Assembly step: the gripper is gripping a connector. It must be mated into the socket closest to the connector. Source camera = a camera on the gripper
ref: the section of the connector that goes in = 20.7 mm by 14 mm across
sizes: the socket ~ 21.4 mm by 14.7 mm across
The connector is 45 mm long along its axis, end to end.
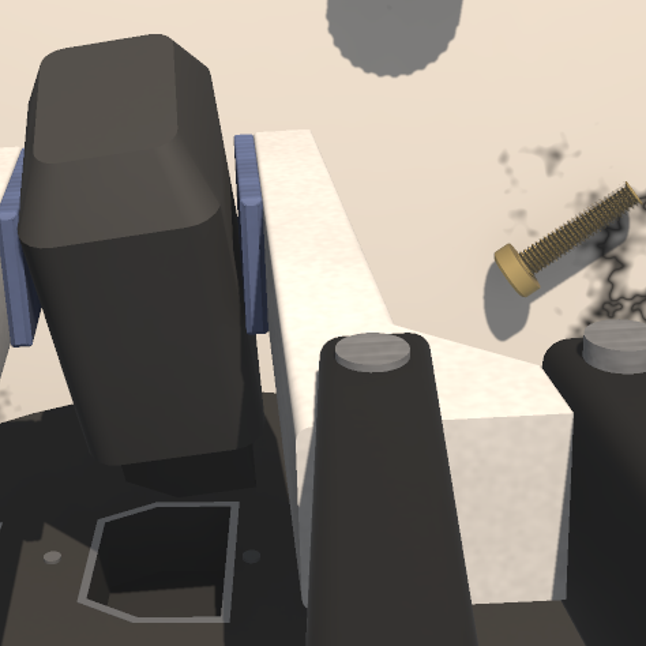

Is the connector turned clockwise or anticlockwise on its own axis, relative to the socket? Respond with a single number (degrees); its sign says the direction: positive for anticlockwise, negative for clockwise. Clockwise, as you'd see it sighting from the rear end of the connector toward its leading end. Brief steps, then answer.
Across its leading end, its midline runs from [126, 431] to [249, 414]
Matched to the socket, that would run from [126, 428] to [250, 418]
So it's rolled about 4° anticlockwise
So: 4
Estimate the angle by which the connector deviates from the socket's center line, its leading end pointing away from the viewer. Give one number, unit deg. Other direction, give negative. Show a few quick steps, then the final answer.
If it were straight, the connector would be seen about 62° from end-on
It's seen about 42° from end-on
Its rear end leans 62 - 42 = 20° toward the viewer, so its leading end points away from the viewer
So: 20
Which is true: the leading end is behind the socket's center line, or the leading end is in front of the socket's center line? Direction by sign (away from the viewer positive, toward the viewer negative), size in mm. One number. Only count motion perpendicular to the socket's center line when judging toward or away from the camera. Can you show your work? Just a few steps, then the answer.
Leading end at [187, 423], socket at [160, 558]
Gap along the axis ≈ 14.1 mm
Pushed straight in, it lands at [195, 531]
Its miss has a component of 24.3 px away from the viewer
Scale that way ≈ 4.95 px/mm
Offset = 24.3 / 4.95 = 4.9 mm
So: 4.9
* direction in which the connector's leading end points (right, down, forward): [0.17, 0.74, 0.65]
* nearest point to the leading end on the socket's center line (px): [151, 448]
